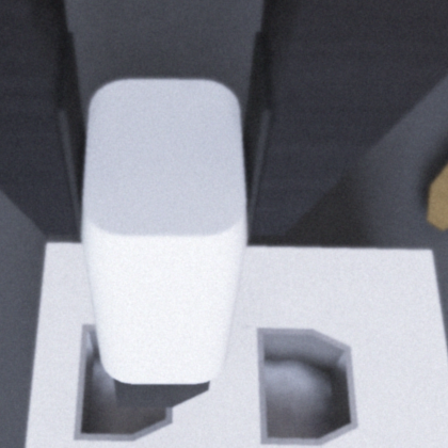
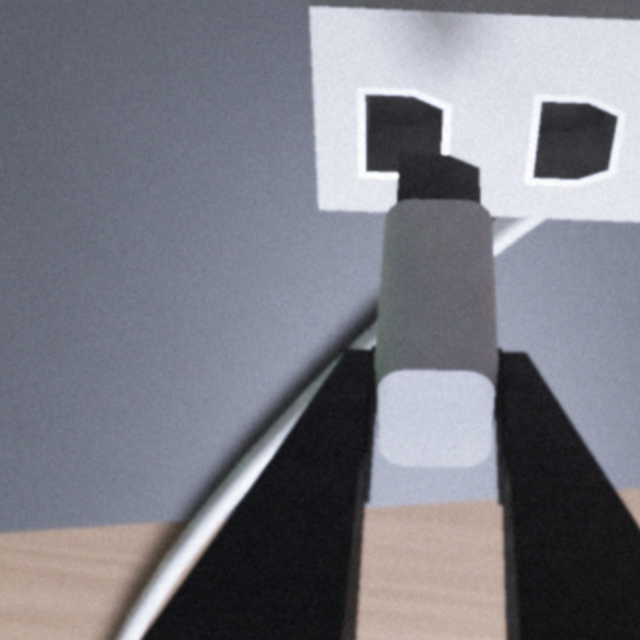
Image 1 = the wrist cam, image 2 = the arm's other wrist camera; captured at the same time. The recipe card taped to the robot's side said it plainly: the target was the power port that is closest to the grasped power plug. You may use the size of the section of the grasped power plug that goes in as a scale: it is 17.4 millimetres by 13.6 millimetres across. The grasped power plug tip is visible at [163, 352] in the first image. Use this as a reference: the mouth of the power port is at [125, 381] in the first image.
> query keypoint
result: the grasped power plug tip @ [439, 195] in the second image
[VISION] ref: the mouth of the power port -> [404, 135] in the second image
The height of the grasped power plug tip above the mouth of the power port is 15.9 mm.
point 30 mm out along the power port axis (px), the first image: [116, 318]
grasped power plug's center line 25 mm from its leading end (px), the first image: [163, 276]
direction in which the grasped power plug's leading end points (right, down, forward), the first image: [0.00, 0.55, 0.83]
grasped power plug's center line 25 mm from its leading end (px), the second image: [437, 292]
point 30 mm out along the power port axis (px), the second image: [397, 250]
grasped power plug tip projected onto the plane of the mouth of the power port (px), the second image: [440, 137]
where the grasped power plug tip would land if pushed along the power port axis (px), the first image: [163, 382]

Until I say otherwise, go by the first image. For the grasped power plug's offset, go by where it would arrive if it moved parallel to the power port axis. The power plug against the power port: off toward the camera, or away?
toward the camera

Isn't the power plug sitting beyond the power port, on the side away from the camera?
No

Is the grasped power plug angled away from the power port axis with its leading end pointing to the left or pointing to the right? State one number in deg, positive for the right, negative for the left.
-1

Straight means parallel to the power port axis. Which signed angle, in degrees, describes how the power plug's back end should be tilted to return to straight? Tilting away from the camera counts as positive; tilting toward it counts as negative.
-4°

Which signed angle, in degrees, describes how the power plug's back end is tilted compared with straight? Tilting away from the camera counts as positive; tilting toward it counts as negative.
+4°
